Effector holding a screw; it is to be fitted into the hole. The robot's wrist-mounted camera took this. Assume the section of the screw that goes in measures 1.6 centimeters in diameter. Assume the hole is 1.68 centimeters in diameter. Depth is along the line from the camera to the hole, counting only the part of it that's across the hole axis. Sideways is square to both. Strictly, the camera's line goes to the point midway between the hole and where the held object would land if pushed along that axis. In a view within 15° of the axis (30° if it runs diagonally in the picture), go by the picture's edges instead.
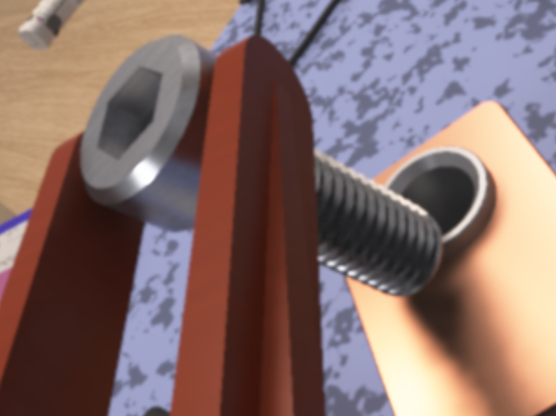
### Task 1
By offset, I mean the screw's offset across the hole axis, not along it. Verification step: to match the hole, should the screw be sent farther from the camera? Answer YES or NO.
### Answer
YES
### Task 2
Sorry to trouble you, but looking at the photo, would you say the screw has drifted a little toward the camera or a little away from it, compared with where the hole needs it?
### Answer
toward
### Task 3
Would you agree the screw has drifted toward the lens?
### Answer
Yes
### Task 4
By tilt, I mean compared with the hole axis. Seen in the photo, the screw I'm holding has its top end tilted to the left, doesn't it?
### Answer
Yes
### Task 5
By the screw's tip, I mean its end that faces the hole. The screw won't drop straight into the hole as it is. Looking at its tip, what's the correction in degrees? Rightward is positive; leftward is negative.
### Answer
-13°
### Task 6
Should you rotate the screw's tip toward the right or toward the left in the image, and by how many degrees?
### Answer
Toward the left, 13°
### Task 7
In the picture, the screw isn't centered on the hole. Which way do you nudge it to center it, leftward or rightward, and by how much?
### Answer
Rightward, 10 mm
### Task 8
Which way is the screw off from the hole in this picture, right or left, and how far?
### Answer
Left, 10 mm
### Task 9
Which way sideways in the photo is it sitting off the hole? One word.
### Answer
left
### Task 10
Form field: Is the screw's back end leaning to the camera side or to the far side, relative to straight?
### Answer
The back end leans 5° to the camera side.
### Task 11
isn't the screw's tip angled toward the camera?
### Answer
no
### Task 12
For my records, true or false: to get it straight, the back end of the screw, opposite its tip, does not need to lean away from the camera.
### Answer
False
